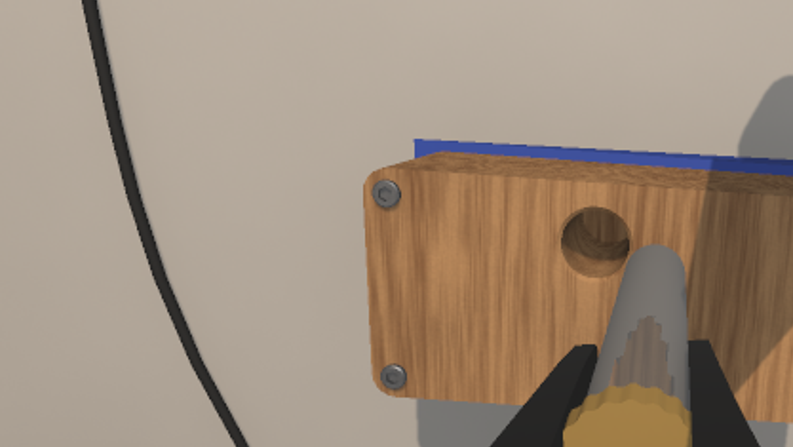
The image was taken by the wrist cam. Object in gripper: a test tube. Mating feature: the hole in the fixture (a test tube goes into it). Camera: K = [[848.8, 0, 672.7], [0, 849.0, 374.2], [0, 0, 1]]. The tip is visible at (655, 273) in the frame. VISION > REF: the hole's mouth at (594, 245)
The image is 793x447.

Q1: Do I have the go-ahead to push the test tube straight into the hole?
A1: Not yet. Shift the test tube 0.0137 m left and 0.0058 m up in the image. Then push it straight in.
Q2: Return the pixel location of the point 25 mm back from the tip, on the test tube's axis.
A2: (651, 298)
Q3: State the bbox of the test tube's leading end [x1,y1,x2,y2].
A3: [628, 246, 682, 299]
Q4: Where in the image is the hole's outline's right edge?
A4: (629, 245)
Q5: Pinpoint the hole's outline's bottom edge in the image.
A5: (595, 278)
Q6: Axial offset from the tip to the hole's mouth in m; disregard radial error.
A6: Unclear from nearly end-on: probably 0.0000 to 0.0200 m. A look from the side would help.
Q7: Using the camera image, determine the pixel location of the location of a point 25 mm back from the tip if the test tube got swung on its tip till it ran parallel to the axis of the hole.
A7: (652, 300)
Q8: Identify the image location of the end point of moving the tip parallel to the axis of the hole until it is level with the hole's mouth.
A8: (655, 270)
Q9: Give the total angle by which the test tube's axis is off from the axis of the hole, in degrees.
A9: 0.6
